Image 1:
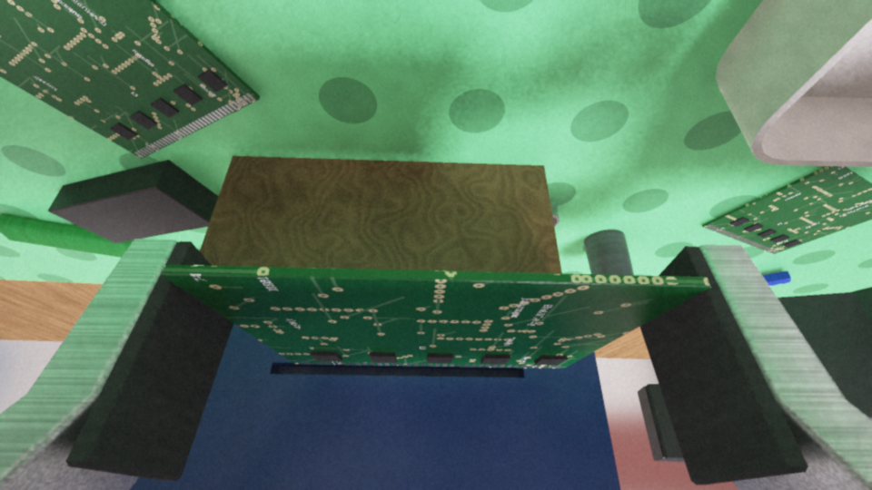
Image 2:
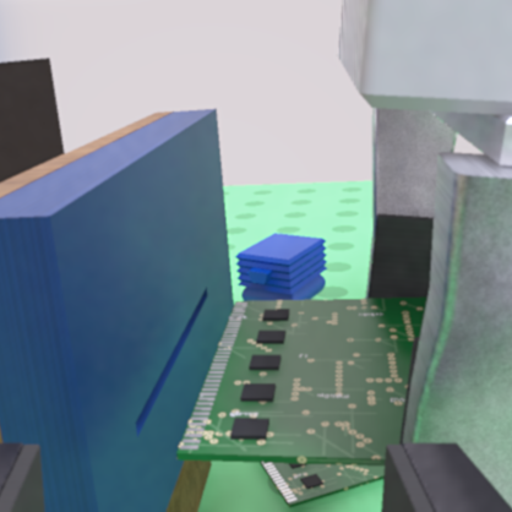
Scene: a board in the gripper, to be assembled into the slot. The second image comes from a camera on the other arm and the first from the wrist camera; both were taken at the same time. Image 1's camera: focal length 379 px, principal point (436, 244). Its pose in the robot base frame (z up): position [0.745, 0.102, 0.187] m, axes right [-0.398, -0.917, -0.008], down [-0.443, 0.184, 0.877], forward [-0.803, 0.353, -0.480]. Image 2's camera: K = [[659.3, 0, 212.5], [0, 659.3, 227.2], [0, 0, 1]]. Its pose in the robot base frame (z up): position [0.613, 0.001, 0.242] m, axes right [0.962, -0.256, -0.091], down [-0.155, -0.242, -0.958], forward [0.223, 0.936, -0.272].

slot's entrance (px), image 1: (398, 370)
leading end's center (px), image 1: (430, 363)
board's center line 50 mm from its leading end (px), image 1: (437, 305)
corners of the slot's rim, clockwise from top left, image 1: (272, 362), (523, 366), (524, 377), (269, 374)
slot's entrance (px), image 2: (179, 346)
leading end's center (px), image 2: (212, 363)
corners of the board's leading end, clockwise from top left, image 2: (234, 303), (234, 308), (178, 455), (177, 448)
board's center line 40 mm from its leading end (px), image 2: (377, 363)
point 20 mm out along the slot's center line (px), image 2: (253, 346)
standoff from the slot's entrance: 10.8 mm
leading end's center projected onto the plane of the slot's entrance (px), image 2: (170, 363)
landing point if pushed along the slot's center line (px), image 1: (429, 370)
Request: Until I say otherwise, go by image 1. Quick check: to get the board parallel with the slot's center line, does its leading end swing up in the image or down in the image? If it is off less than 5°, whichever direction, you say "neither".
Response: neither
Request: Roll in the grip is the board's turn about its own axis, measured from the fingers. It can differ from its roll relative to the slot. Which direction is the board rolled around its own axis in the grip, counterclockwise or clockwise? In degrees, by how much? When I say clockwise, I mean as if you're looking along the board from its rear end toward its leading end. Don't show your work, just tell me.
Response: 0°
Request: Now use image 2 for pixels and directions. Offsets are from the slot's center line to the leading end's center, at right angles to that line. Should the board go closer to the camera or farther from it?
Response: Farther
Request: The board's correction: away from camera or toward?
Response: Away from the camera.
